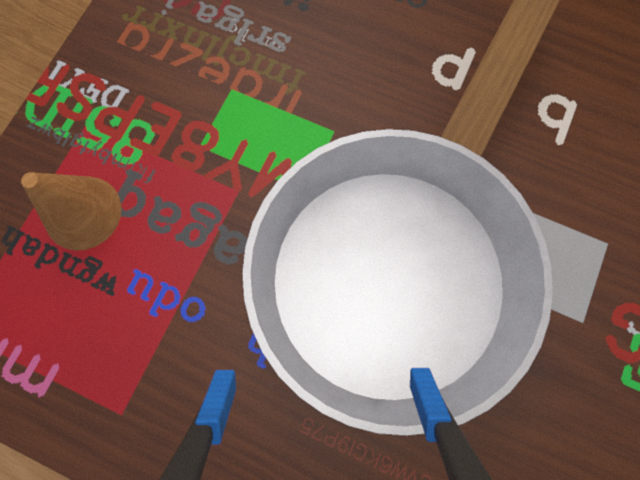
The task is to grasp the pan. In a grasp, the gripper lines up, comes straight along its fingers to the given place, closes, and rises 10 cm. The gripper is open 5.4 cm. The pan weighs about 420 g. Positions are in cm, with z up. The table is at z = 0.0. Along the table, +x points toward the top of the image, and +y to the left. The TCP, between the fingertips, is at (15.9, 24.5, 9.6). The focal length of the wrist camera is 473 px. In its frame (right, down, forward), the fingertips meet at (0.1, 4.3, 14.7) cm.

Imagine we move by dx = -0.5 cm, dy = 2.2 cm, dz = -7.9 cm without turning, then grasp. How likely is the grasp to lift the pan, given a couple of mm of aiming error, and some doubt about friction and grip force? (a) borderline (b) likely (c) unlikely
c

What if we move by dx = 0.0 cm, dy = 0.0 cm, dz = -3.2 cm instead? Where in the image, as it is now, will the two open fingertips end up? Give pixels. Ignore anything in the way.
(251, 376) and (394, 374)

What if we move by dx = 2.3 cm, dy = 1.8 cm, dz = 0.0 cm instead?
(183, 306) and (350, 303)

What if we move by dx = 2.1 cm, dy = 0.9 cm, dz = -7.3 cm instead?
(246, 327) and (360, 326)
